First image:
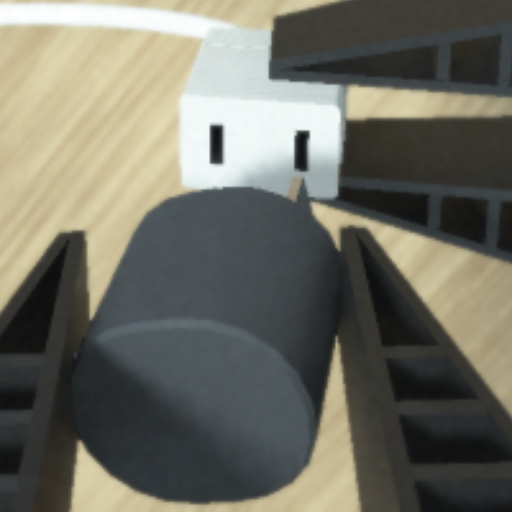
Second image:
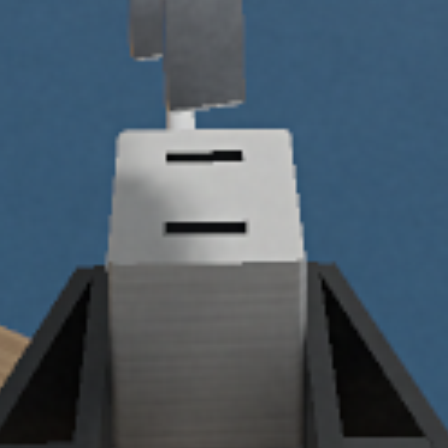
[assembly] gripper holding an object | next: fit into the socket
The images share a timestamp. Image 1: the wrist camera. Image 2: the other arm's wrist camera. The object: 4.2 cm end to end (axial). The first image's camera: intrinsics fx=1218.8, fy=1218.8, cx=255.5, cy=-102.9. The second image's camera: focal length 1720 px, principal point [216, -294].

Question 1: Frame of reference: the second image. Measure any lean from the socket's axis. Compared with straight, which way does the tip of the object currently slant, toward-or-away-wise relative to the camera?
Toward the camera

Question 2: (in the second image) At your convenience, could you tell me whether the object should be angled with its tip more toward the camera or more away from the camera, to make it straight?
Away

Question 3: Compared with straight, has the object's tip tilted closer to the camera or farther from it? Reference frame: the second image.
Closer to the camera.

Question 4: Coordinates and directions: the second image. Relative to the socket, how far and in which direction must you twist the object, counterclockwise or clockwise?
Twist it 15° clockwise.

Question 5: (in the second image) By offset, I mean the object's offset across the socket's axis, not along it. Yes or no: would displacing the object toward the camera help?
No

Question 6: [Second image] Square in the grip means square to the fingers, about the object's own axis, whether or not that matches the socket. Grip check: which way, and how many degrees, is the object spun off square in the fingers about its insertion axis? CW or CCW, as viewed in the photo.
CCW 15°

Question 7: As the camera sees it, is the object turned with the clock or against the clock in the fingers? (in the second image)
against

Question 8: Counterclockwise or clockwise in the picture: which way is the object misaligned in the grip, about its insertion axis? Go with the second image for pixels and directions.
counterclockwise

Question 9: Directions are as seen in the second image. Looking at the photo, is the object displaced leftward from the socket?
Yes

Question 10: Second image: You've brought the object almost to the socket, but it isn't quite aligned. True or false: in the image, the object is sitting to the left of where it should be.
True

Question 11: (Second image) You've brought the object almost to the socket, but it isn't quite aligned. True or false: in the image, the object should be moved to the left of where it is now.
False
